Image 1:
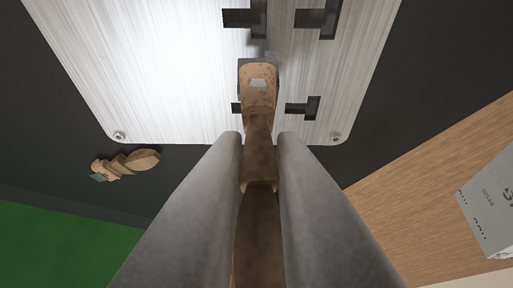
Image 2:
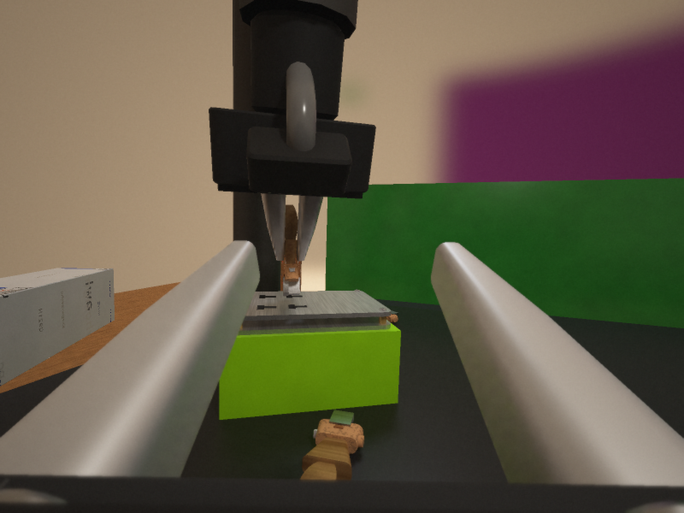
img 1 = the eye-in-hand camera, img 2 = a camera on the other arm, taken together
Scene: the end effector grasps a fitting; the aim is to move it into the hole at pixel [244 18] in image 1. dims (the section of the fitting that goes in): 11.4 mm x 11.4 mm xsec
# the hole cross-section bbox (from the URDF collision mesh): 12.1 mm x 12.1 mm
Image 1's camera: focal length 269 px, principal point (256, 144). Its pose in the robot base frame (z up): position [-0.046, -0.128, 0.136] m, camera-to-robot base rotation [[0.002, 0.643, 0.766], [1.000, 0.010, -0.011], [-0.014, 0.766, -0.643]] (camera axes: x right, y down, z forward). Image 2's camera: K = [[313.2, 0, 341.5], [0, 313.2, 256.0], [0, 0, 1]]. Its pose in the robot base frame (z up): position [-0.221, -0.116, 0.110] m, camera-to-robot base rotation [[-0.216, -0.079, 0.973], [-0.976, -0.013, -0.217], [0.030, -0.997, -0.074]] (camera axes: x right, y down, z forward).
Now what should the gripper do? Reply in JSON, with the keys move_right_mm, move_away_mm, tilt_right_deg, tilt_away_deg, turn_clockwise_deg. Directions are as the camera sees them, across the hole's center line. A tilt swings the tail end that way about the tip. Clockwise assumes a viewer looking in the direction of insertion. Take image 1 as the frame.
{"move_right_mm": -4.3, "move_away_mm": -9.7, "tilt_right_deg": -3, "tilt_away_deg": -22, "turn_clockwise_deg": 0}

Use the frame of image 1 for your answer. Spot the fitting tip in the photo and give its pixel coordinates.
(257, 62)

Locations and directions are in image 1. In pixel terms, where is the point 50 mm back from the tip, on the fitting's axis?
(259, 241)

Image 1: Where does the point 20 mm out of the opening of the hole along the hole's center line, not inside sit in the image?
(241, 58)

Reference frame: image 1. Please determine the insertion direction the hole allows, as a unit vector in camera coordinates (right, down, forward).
[0.01, -0.77, 0.64]

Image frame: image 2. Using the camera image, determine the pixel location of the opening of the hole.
(297, 306)

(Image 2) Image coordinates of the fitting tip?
(291, 294)

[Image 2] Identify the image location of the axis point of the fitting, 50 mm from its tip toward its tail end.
(289, 228)

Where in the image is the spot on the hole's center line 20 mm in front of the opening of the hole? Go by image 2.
(298, 277)

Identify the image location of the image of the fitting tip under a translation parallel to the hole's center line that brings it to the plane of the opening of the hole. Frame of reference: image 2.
(291, 303)

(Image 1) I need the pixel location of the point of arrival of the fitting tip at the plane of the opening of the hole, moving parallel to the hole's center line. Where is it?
(257, 50)

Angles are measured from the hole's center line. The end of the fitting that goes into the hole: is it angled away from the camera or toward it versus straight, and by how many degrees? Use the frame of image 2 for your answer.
Toward the camera, 21.5°
